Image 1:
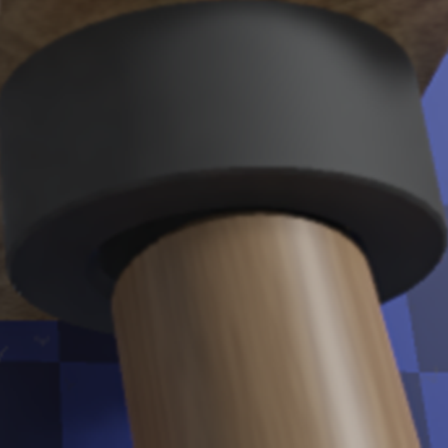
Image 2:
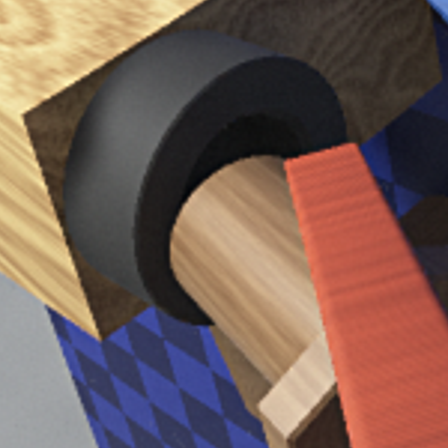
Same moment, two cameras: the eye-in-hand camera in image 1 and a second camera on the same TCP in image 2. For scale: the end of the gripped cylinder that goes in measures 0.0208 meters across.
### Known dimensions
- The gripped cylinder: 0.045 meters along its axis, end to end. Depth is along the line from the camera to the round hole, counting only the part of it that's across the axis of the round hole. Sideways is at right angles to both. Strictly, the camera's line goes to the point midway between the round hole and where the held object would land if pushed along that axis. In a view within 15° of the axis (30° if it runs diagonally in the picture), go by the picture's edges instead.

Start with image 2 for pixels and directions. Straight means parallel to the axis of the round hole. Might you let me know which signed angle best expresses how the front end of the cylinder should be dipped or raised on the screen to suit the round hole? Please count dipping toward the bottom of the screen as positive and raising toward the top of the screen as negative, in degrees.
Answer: +11°
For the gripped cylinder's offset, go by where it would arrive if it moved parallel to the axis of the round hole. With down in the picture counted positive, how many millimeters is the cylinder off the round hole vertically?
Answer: 3.9 mm
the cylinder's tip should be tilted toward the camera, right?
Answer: yes
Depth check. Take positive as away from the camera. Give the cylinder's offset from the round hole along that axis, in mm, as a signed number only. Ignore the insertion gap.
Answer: -2.7
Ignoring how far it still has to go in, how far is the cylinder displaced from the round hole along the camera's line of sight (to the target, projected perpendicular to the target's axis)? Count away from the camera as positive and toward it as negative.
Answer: -2.7 mm
